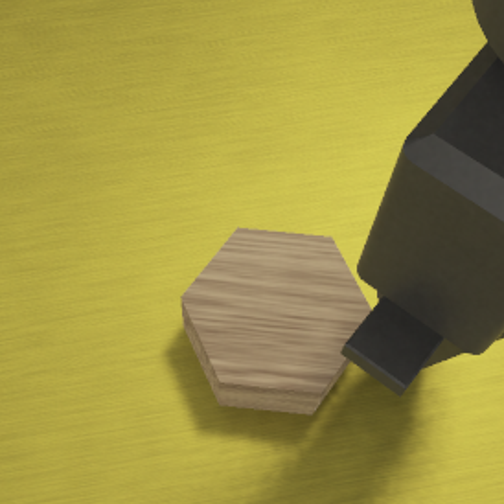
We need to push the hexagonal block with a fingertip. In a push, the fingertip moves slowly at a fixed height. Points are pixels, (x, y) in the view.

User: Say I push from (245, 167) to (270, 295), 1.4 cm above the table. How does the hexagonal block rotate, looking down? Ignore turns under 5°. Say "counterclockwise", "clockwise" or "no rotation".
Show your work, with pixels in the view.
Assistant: In the view, it goes mostly down.
The center of mass is at (275, 321).
The push's line passes through the center of mass.
Pushing down, through the center of mass, slides it with almost no turn.
Answer: no rotation
